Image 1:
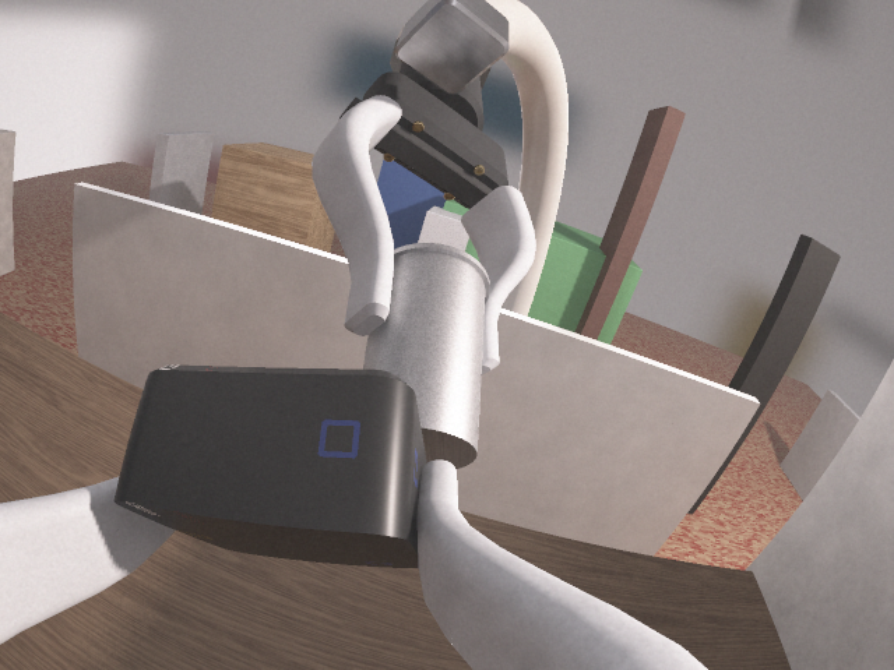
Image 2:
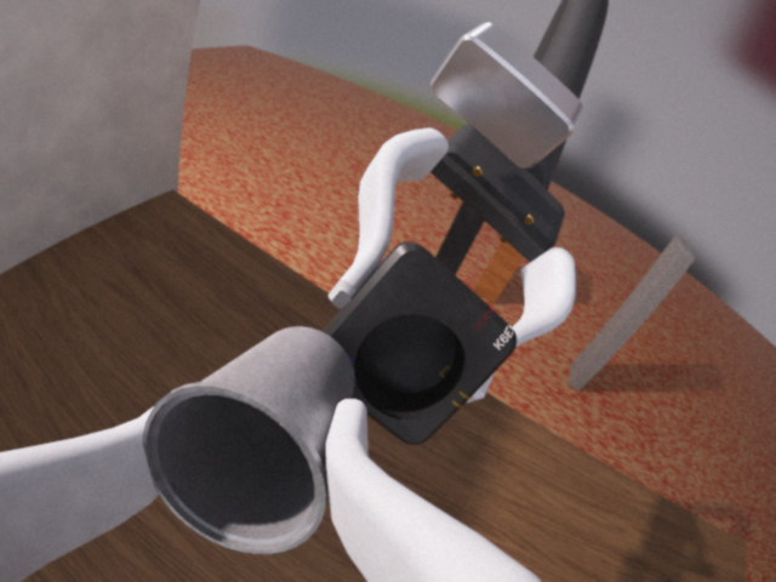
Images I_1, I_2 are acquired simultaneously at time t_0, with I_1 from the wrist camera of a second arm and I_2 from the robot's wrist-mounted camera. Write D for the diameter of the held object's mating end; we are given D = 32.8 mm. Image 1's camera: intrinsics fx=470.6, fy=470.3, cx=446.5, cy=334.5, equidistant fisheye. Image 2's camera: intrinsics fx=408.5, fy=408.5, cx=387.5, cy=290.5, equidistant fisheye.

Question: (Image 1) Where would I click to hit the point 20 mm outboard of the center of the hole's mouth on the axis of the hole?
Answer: [310, 354]
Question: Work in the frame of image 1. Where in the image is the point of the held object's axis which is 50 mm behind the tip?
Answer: [429, 304]
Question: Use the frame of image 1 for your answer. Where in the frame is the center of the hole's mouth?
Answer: [296, 431]
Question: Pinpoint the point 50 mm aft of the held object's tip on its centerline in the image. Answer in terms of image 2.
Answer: [241, 459]
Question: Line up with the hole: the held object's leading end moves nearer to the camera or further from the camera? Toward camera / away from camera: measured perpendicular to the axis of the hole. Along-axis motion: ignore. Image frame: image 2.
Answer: nearer
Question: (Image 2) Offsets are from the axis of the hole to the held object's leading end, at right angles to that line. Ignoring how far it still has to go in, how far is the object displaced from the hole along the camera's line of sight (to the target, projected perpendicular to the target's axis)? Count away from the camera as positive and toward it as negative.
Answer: +9.4 mm
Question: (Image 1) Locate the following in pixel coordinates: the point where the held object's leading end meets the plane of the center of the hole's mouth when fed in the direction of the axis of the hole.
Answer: [414, 467]
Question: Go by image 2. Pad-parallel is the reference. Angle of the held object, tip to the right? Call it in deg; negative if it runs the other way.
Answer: +3.3
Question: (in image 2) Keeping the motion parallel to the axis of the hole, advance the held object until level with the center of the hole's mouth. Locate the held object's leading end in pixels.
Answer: [305, 372]
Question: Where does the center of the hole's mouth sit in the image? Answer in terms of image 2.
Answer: [411, 369]
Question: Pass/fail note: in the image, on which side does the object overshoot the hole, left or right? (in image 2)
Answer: Left
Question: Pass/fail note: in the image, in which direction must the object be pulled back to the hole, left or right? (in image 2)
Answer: Right
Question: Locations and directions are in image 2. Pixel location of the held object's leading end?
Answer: [303, 377]
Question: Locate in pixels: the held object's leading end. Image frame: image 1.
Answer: [414, 452]
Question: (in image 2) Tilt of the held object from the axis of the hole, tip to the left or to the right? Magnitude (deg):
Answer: right, 3.2 degrees
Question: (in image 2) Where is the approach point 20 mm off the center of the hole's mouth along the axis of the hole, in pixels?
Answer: [414, 393]
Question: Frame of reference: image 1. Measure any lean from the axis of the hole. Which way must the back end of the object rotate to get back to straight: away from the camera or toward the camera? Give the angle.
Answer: Toward the camera, 1.6°
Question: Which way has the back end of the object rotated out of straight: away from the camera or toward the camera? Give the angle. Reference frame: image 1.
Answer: Away from the camera, 1.6°
